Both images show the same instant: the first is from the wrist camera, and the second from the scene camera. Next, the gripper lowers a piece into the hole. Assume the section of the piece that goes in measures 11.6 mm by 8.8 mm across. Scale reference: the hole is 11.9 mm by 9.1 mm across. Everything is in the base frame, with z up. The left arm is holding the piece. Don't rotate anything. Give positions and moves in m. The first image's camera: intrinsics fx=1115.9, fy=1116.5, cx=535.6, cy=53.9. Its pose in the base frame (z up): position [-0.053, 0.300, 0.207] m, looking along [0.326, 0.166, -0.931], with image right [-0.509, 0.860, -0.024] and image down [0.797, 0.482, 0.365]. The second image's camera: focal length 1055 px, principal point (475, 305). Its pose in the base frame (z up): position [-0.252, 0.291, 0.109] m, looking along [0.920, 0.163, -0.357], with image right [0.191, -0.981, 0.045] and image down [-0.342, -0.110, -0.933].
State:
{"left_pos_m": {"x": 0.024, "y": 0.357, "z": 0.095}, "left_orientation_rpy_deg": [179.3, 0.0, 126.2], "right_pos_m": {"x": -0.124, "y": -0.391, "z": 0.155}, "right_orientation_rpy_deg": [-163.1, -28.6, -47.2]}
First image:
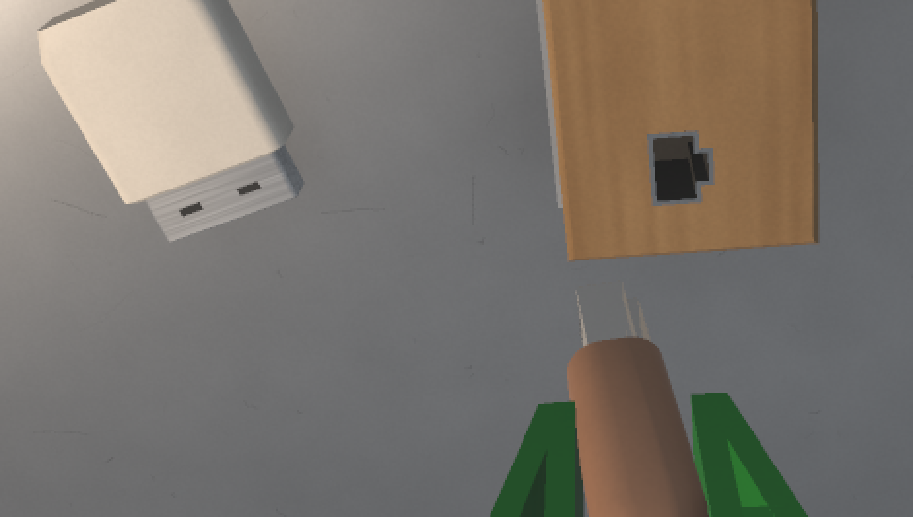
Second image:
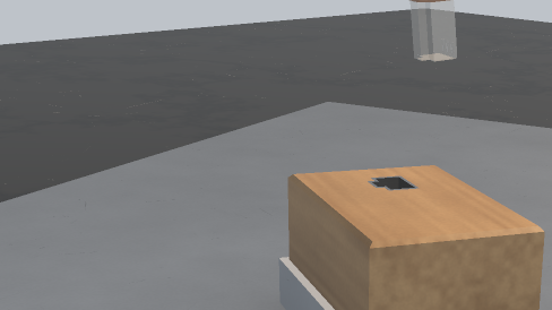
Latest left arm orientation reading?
[179.3, 0.0, 126.2]
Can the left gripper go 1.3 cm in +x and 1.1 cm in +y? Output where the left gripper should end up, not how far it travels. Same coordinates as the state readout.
{"x": 0.037, "y": 0.368, "z": 0.095}
